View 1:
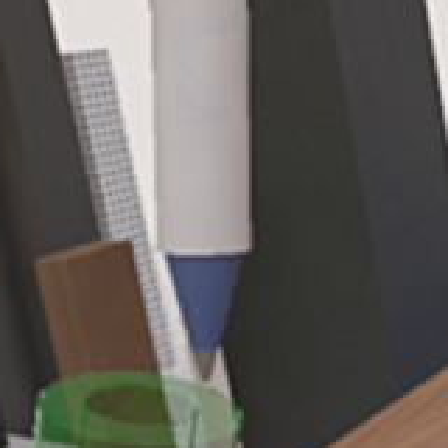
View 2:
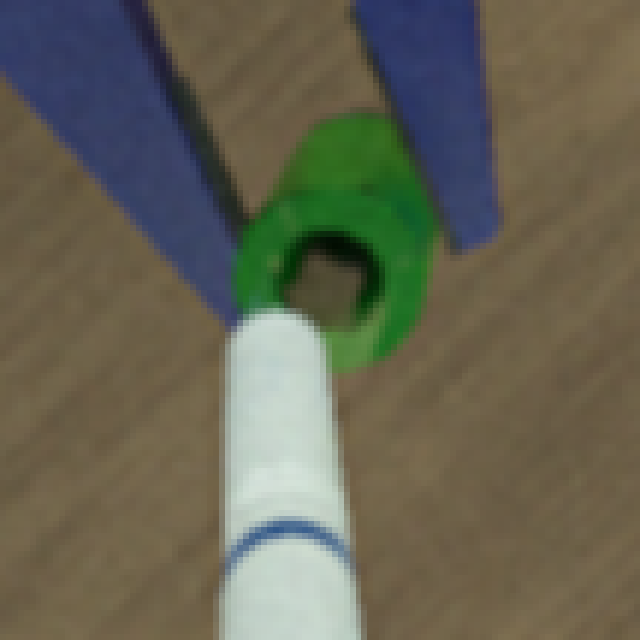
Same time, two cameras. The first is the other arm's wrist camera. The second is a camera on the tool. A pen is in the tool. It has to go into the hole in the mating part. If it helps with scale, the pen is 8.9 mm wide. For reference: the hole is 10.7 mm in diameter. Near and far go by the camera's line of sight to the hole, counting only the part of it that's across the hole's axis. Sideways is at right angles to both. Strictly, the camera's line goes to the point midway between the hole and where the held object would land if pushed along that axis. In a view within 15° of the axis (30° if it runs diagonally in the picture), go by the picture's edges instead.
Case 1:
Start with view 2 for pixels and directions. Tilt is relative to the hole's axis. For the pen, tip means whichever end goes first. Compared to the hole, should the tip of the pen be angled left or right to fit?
Right.
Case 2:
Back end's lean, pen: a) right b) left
a
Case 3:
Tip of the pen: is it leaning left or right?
Left.
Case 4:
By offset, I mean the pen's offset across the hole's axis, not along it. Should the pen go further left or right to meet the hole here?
right
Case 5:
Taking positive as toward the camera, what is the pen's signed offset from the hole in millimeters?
-4 mm
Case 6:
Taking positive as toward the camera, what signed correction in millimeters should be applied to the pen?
+4 mm
